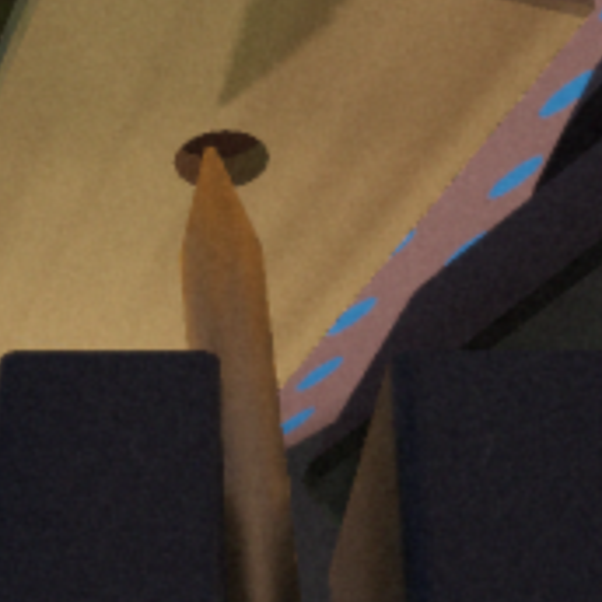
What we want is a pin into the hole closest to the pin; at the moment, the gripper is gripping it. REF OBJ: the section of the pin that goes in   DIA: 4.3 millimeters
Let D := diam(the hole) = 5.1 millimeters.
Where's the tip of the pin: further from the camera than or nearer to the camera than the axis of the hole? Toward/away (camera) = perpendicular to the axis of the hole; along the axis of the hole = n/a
nearer
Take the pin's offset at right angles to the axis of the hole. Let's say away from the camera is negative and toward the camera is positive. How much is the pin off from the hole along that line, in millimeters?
+3.1 mm
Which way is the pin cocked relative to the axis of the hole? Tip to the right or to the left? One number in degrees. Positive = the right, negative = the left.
-2
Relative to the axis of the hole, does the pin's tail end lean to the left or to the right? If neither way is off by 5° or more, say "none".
none
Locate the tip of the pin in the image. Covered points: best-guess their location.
(210, 151)
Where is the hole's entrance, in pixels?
(221, 160)
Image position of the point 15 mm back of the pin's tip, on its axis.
(235, 401)
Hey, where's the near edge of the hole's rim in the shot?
(219, 130)
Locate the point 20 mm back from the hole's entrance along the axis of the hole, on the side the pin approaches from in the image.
(239, 490)
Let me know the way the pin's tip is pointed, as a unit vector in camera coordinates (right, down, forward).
[-0.06, -0.92, 0.38]
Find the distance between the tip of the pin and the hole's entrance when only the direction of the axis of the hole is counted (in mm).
1.7 mm
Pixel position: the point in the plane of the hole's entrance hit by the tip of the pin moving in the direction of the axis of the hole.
(209, 124)
